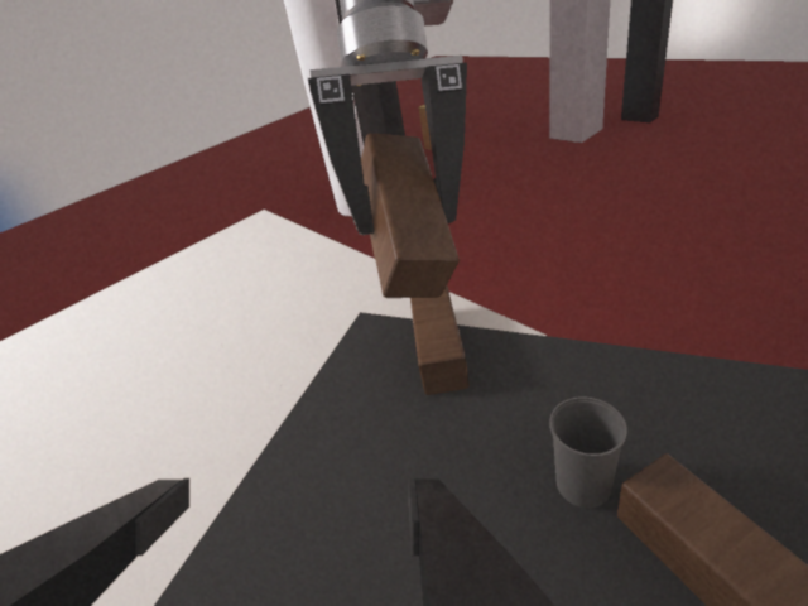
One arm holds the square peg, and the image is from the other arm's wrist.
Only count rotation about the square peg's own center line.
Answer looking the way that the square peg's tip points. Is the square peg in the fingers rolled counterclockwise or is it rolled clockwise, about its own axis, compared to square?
counterclockwise
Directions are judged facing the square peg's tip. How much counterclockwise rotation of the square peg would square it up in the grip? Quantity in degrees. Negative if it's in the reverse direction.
13.6
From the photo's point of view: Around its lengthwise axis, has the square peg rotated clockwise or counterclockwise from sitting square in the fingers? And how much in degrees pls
13.6 degrees clockwise
